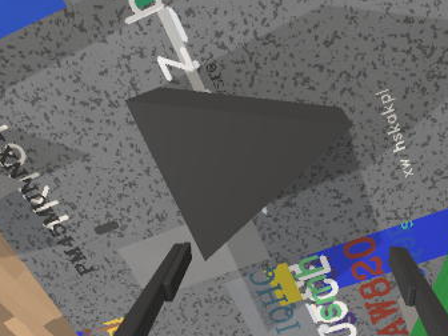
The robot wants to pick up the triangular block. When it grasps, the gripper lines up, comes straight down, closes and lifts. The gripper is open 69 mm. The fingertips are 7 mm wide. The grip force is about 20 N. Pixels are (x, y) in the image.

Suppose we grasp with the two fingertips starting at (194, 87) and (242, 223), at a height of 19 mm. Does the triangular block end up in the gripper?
Yes.
